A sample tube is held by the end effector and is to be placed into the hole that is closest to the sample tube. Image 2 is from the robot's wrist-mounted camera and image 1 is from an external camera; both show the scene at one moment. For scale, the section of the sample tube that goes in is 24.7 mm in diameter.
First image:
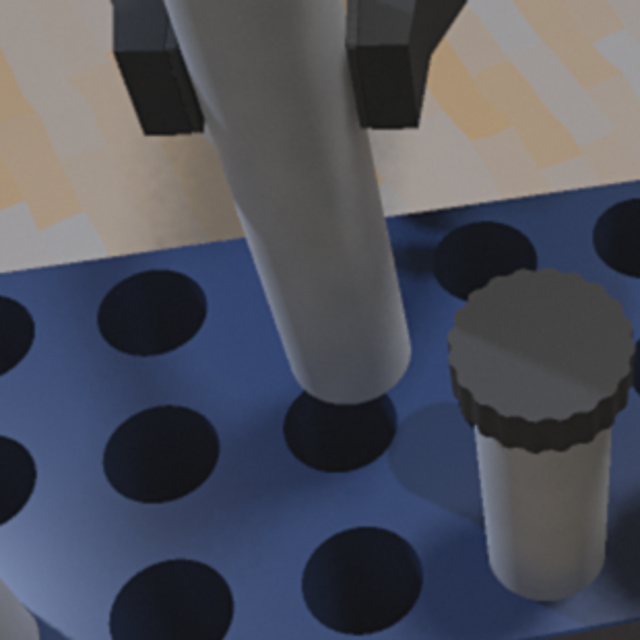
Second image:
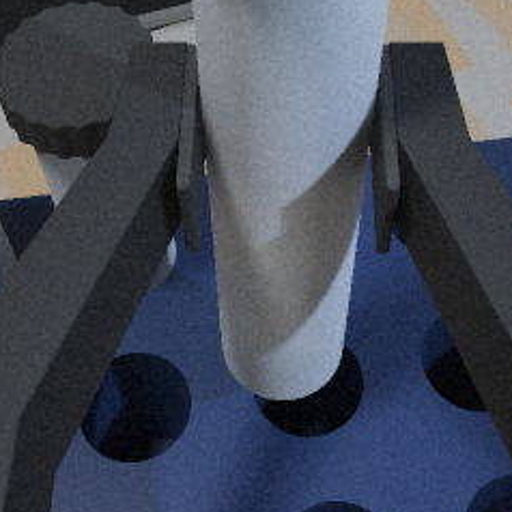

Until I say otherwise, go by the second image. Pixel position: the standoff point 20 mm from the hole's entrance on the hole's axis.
(309, 345)
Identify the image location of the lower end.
(282, 344)
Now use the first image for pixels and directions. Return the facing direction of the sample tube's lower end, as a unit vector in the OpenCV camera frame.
[-0.01, 0.47, 0.88]
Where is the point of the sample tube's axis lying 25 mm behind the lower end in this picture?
(331, 282)
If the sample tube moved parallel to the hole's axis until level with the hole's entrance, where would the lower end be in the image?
(366, 417)
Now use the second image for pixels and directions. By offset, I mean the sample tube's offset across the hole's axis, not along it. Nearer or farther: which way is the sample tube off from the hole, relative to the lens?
Nearer
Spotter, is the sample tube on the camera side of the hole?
Yes
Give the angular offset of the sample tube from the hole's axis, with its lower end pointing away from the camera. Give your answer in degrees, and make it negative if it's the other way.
-1
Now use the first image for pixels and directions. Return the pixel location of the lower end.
(351, 355)
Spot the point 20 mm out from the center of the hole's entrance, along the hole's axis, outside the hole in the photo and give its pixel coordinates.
(326, 372)
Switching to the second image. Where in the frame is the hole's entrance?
(307, 381)
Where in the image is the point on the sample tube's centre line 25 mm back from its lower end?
(283, 286)
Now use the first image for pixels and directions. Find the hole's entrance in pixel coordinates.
(340, 424)
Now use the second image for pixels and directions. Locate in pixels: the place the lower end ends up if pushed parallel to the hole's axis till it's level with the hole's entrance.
(282, 387)
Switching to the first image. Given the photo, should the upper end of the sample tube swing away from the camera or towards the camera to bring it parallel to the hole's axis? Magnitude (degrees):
1 deg away
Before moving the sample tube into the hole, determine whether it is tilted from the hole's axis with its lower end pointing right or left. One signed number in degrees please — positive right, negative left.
1
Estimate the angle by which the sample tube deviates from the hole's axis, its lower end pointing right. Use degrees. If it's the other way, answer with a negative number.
1
